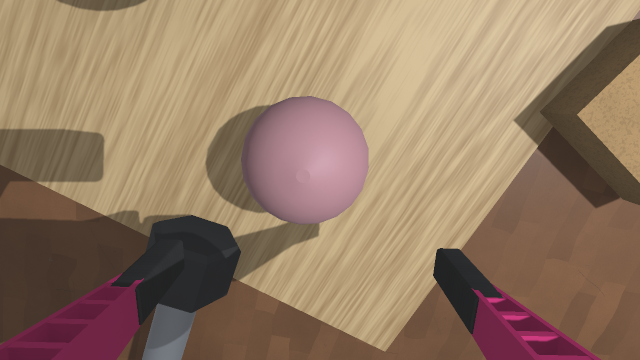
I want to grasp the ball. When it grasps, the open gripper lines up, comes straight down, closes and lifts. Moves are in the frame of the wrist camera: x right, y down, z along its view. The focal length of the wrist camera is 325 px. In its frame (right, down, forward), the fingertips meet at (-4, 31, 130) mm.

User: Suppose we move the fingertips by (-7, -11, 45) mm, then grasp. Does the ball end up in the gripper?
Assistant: No.

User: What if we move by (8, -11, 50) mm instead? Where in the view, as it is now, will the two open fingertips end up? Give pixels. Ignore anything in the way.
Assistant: (236, 213) and (416, 219)
